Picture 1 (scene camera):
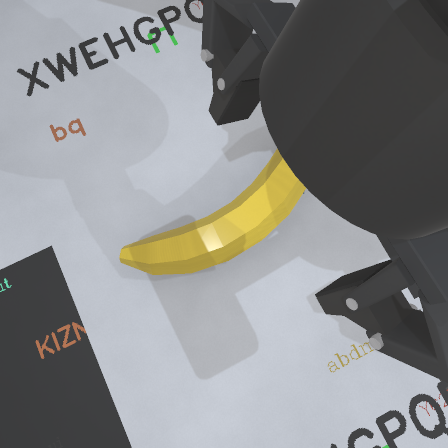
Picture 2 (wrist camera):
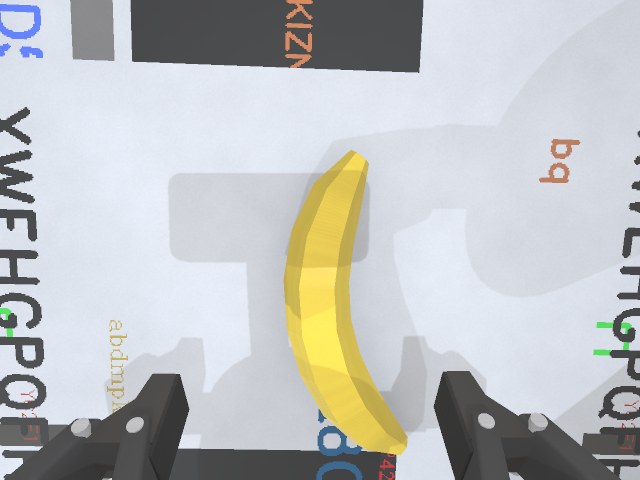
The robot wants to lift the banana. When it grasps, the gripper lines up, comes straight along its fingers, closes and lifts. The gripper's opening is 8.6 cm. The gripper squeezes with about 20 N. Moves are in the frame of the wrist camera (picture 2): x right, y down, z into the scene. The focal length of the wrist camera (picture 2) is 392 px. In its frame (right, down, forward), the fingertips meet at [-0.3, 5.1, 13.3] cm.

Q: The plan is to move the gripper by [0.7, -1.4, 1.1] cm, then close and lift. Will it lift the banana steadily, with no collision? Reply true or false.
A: false

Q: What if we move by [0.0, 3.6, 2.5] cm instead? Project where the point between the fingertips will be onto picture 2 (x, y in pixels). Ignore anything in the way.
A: [313, 457]
